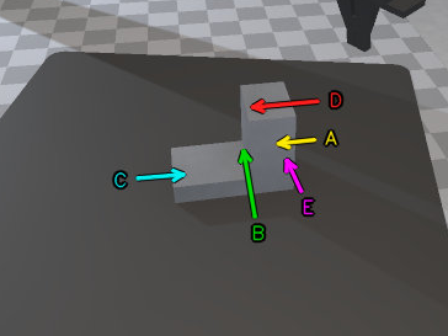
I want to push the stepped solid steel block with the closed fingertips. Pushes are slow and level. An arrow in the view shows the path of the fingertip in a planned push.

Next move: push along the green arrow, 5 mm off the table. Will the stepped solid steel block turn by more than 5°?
Yes
